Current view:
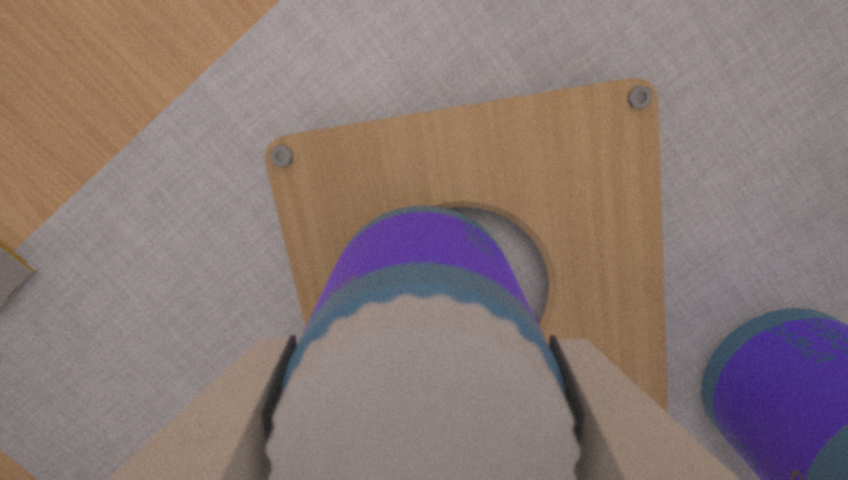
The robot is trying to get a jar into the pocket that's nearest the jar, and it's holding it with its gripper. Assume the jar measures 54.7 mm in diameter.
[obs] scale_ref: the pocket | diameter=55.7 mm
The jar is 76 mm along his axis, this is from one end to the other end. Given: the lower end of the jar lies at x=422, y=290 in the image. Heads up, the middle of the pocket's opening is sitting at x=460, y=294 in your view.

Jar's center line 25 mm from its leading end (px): x=422, y=327
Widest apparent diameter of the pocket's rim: 178 px
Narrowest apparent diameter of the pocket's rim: 164 px
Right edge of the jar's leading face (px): x=504, y=282
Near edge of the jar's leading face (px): x=413, y=211
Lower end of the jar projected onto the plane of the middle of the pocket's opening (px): x=422, y=287
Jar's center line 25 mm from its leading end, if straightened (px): x=423, y=327
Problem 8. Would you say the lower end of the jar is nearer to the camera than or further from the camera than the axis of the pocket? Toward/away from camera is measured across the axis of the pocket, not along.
Nearer
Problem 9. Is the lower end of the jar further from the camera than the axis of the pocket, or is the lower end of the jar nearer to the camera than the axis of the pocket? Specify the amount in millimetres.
3.5 mm nearer
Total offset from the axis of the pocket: 12.2 mm
